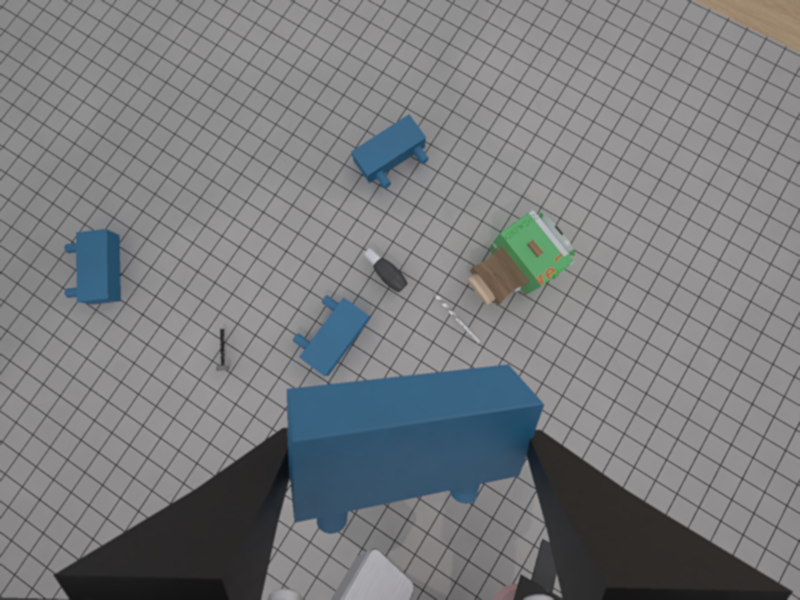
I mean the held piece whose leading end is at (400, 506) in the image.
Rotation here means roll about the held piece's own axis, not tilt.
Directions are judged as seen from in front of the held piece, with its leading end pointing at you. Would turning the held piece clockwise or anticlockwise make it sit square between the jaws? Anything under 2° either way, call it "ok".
Anticlockwise
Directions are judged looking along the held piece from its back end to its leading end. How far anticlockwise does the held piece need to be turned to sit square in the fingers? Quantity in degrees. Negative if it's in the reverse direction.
-19
